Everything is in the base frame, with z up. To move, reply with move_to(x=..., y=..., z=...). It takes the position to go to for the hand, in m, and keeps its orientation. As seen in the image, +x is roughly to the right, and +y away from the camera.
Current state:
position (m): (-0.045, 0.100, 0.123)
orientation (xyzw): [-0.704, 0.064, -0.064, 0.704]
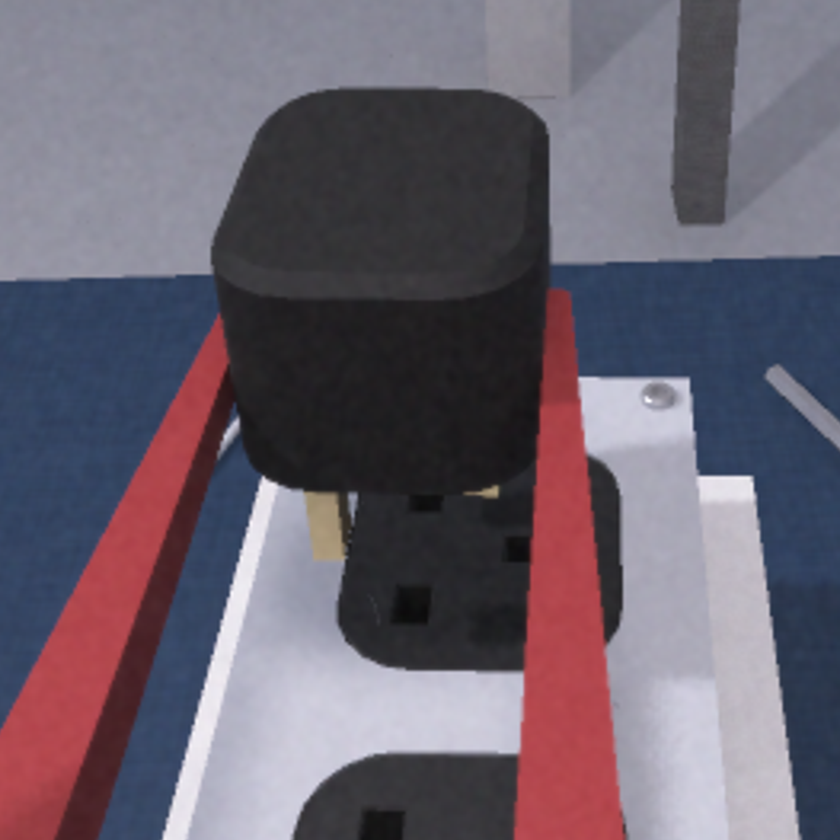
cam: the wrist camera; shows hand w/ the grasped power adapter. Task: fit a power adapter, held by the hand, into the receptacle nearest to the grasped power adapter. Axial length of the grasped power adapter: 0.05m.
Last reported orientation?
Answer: [-0.704, 0.064, -0.064, 0.704]
